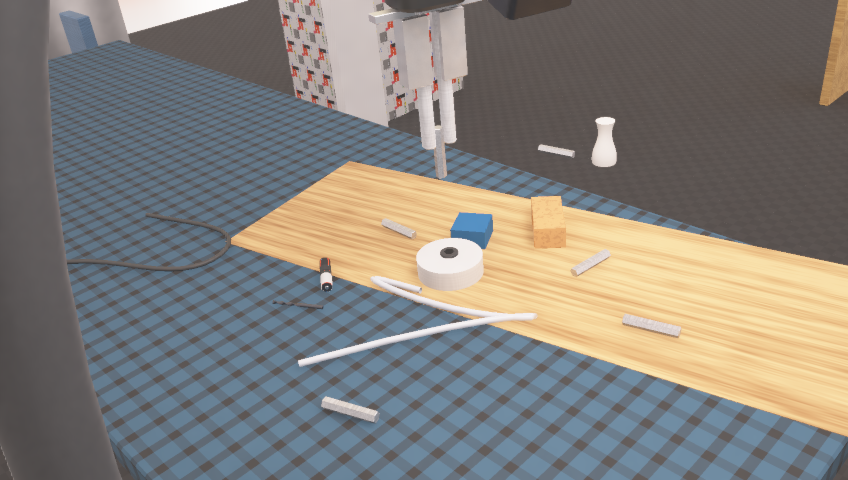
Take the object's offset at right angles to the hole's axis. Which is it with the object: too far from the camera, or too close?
Too close to the camera, 8.4 mm.
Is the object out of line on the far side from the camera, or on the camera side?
On the camera side, 8.4 mm.
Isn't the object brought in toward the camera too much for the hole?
Yes
